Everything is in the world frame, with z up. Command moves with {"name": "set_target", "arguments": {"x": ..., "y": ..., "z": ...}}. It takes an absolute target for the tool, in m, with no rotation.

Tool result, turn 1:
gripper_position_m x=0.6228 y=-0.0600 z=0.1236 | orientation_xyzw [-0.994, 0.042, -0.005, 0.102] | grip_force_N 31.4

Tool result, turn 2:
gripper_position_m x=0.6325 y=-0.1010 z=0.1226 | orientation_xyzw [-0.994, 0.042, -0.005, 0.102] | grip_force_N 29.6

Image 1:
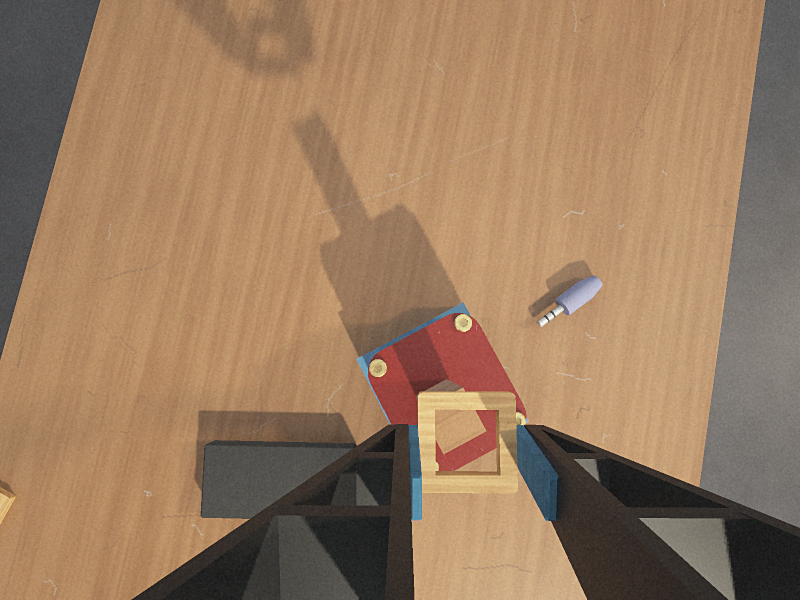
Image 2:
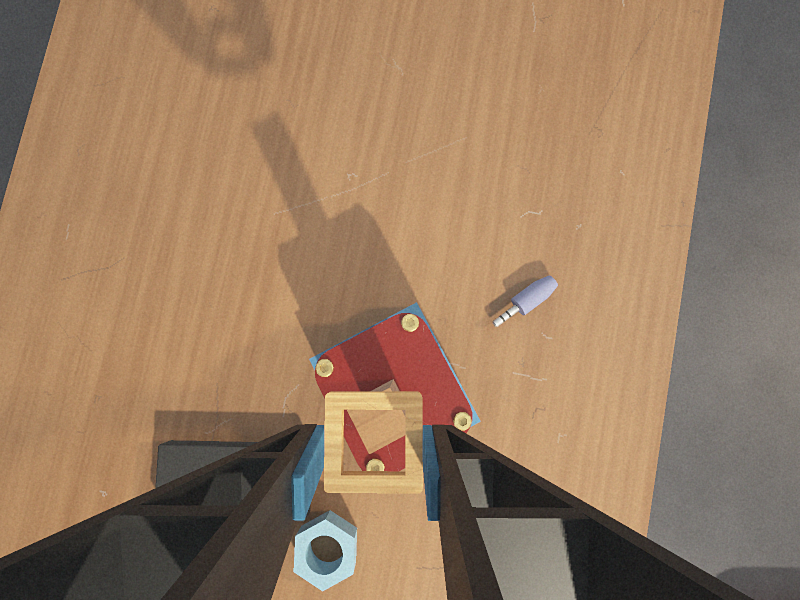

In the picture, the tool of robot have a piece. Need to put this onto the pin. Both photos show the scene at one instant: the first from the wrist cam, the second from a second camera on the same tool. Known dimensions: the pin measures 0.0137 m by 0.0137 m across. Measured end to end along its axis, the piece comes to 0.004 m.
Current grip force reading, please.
29.6 N

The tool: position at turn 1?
x=0.6228 y=-0.0600 z=0.1236

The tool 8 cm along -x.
{"name": "set_target", "arguments": {"x": 0.5525, "y": -0.1010, "z": 0.1226}}
